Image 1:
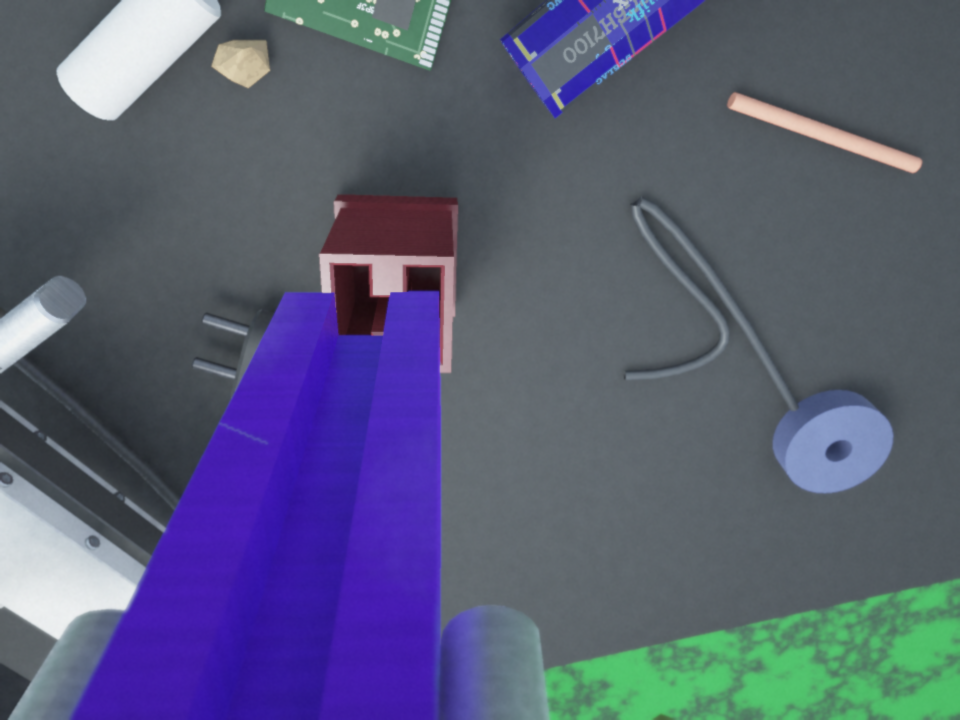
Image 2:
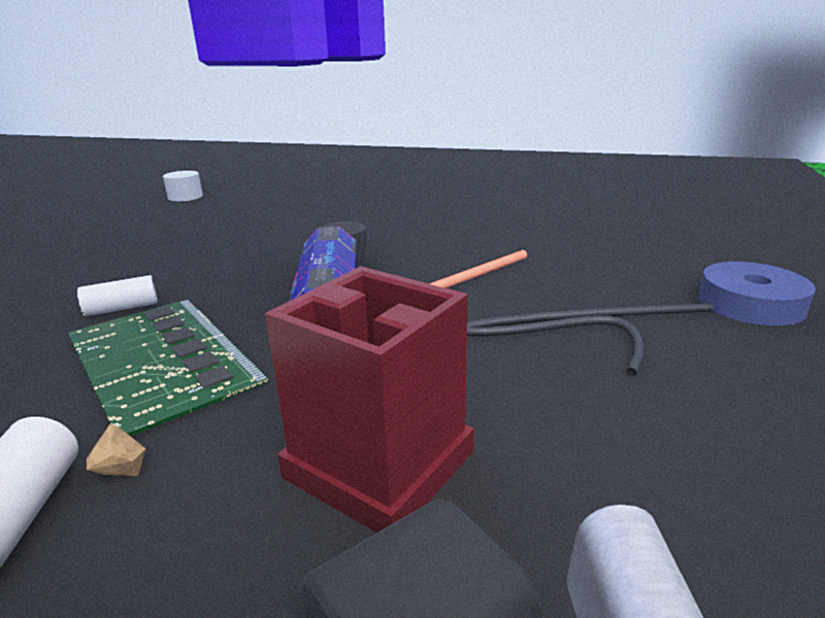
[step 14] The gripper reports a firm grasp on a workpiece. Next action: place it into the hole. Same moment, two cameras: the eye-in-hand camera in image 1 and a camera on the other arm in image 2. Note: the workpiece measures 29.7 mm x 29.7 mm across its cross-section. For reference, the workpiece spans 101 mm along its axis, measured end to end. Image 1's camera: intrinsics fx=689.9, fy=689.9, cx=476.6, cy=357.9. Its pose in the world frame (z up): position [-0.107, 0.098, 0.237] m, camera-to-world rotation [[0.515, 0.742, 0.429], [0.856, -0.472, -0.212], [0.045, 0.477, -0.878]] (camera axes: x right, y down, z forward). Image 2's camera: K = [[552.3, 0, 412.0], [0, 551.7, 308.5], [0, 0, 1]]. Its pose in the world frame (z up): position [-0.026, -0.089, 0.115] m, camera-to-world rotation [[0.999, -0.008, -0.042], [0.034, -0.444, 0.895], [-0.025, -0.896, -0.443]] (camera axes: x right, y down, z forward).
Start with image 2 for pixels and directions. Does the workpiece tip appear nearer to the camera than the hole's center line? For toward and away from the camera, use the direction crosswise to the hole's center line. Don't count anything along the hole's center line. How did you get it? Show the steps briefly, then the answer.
Image 2: tip at (295, 63), hole at (369, 303)
Image 1: tip at (367, 356), hole at (388, 316)
Let g be the gap along the axis, d the offset away from image 2's camera, and s the offset to the right in image 2
s ≈ -12.5 mm
In image 2 it looks 56.0 mm out along the axis: 0.9 g + 0.43 d + 0.02 s = 56.0
In image 1 it looks 8.9 mm out along the axis: 0.43 g - 0.72 d + 0.54 s = 8.9
Solving: g = 56.7 mm, d = 12.1 mm
Final answer: No
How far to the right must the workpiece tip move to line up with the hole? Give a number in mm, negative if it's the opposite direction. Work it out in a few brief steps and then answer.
Tip at (295, 63), hole at (369, 303)
Gap along the axis ≈ 56.6 mm
Pushed straight in, it lands at (320, 288)
Its miss has a component of 47.4 px to the left
Scale that way ≈ 3.79 px/mm
Offset = 47.4 / 3.79 = 12.5 mm
Final answer: 12.5
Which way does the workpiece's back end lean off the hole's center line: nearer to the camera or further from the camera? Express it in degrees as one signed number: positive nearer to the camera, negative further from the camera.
0
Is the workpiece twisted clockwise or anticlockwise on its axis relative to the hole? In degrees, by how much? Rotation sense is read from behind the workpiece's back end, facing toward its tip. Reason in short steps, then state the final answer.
Across its tip, its midline runs from (254, 63) to (341, 63)
Matched to the hole, that would run from (255, 62) to (340, 63)
So it's rolled about 2° anticlockwise
Final answer: 2° anticlockwise
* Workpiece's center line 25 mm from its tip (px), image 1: (354, 424)
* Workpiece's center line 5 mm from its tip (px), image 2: (292, 38)
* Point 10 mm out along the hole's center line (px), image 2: (366, 267)
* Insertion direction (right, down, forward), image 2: [0.03, 0.90, 0.44]
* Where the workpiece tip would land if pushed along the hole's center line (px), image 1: (386, 259)
